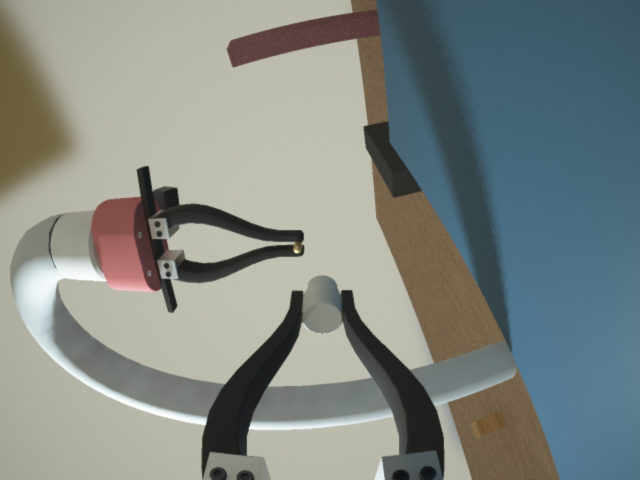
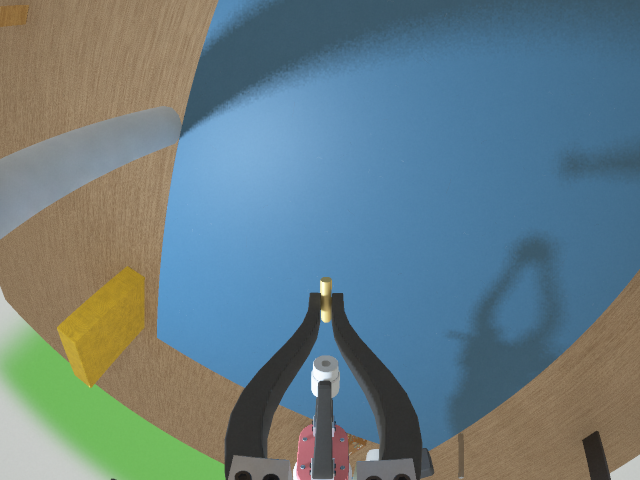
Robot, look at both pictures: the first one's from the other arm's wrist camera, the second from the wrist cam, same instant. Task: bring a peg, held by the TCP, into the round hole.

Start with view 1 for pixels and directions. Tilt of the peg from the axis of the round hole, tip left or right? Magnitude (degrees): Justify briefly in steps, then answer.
Tip at (297, 250)
10 mm back along its center line: (298, 245)
If it were straight, that would be at (298, 244)
The difference has a component of 0.2 px left
At about 1.32 px/mm, that's 0.2 / 1.32 = 0.2 mm
Its rear end leans asin(0.2 / 10) = 1° that way, so its tip points right
So: 1 deg right
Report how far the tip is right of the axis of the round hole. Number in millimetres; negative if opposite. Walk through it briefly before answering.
Tip at (297, 250), round hole at (322, 288)
Gap along the axis ≈ 52.3 mm
Pushed straight in, it lands at (291, 289)
Its miss has a component of 30.3 px left
Scale that way ≈ 1.72 px/mm
Offset = 30.3 / 1.72 = 17.6 mm
So: -17.6
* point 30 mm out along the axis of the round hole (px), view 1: (321, 264)
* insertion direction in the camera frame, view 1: [-0.01, 0.40, -0.91]
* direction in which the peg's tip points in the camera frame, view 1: [0.00, 0.39, -0.92]
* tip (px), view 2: (326, 321)
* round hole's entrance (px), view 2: (325, 363)
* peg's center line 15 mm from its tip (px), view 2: (326, 300)
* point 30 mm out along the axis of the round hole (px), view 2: (326, 331)
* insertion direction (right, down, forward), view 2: [0.00, 0.92, 0.40]
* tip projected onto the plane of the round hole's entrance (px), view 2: (325, 381)
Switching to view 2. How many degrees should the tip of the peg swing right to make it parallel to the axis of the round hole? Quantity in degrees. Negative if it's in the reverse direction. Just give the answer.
-1
